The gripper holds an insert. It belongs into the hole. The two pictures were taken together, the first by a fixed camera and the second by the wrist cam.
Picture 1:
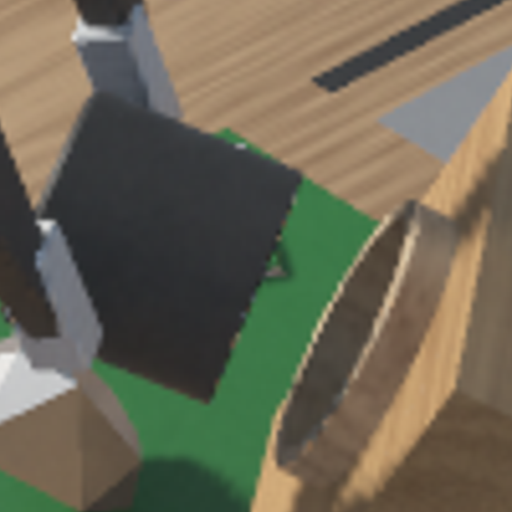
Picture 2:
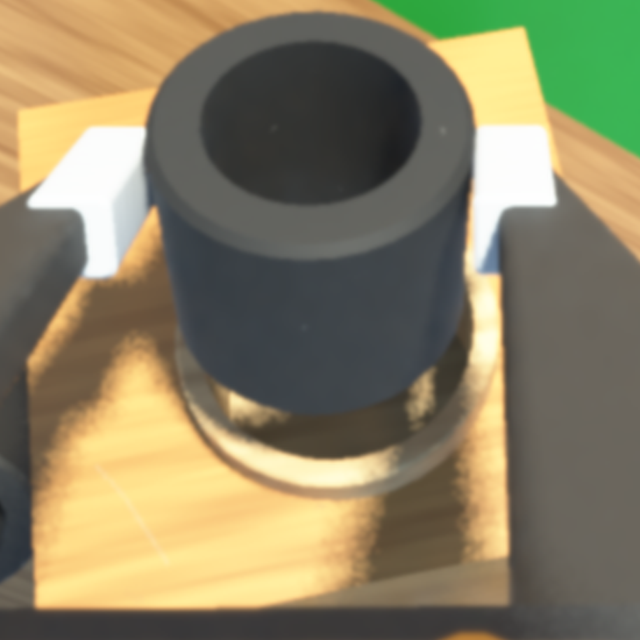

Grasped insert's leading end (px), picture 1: (257, 288)
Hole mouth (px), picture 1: (344, 332)
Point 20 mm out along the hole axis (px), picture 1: (210, 265)
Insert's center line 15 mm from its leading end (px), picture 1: (151, 245)
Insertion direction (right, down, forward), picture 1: [0.86, 0.44, 0.28]
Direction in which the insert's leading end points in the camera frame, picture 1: [0.92, 0.38, 0.11]
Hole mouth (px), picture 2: (337, 327)
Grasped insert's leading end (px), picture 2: (321, 288)
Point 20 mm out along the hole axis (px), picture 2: (321, 257)
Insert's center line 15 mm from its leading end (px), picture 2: (316, 209)
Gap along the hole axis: 13.2 mm
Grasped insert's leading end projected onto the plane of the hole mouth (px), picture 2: (331, 333)
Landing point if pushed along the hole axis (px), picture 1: (345, 333)
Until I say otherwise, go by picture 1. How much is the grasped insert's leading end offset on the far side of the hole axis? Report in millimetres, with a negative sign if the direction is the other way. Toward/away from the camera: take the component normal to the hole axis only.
-1.0
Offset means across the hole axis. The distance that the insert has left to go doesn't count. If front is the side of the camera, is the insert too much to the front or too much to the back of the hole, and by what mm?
Too much to the front, 1.0 mm.
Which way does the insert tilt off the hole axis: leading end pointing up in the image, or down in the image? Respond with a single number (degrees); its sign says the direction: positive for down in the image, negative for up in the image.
-4
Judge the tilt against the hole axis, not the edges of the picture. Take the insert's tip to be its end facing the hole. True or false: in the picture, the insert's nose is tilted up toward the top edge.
True
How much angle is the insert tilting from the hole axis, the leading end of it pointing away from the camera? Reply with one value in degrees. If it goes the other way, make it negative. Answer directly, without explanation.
-10
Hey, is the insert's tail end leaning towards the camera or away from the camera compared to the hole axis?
Away
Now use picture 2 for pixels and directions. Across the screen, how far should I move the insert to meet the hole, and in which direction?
0.8 mm to the right
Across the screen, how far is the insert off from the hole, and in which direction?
0.8 mm to the left
